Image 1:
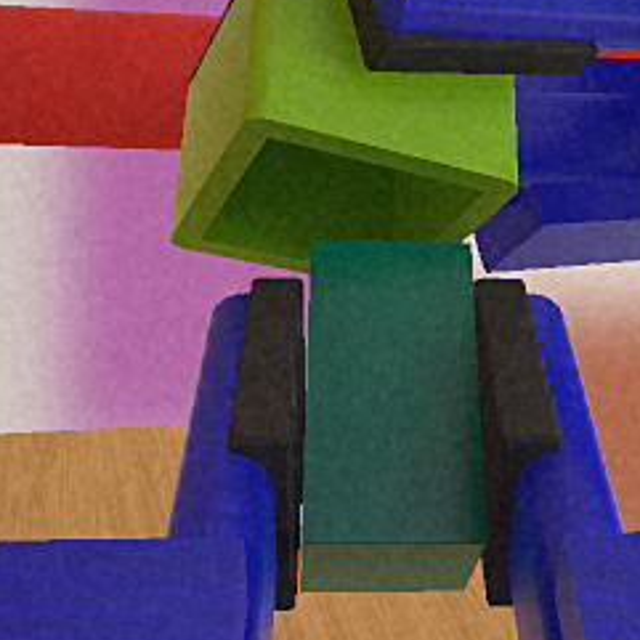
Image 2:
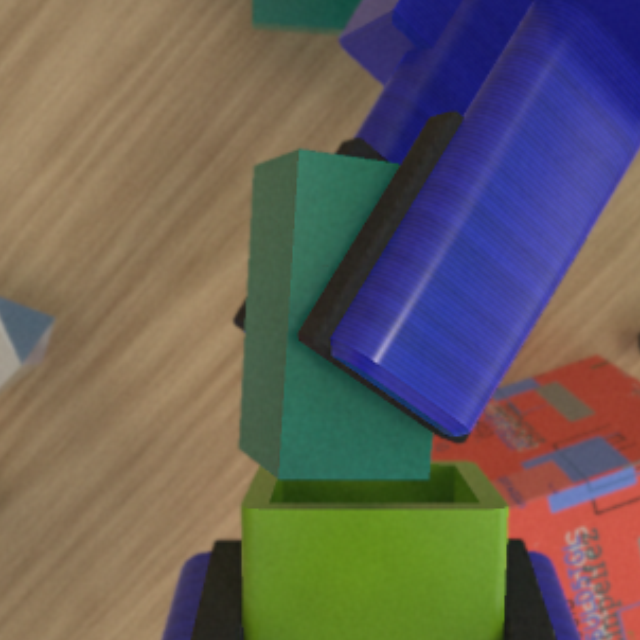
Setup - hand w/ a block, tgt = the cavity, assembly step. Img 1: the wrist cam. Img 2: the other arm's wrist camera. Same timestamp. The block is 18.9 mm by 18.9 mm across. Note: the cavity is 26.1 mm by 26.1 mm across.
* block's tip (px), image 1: (385, 280)
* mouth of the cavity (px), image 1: (337, 216)
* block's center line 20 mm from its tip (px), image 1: (387, 431)
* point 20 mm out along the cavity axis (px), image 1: (329, 374)
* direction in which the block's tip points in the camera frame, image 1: [-0.03, -0.85, 0.52]
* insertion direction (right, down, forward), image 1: [0.00, -0.89, 0.46]
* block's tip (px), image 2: (329, 464)
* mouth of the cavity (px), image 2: (372, 481)
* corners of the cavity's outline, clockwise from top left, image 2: (282, 464), (455, 464), (480, 503), (268, 502)
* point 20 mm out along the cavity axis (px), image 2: (373, 334)
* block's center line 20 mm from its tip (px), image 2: (341, 303)
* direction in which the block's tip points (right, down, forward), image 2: [-0.09, 0.98, 0.20]
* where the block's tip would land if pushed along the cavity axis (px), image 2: (329, 495)
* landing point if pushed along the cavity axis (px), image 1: (386, 250)
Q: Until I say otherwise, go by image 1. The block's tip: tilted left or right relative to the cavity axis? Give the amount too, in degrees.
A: left, 1.6°
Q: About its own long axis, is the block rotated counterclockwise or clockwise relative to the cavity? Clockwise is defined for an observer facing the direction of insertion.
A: counterclockwise
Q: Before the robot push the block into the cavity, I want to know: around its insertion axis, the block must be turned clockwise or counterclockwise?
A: Clockwise
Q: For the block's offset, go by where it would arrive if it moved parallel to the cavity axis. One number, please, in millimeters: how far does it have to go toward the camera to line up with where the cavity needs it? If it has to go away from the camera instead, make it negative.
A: +8.6 mm
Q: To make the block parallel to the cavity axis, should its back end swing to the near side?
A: no
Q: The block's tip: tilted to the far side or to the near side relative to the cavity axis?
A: far side
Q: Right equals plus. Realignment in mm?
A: -6.2 mm
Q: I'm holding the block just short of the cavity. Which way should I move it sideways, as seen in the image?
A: Left.
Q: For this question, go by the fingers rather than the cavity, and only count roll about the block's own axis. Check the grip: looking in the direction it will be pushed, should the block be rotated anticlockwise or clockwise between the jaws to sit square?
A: It should be rotated anticlockwise between the jaws.
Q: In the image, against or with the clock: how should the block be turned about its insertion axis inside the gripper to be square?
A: against the clock
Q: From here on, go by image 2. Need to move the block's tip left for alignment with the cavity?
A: no
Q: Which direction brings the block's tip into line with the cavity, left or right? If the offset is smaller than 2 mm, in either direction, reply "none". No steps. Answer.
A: right
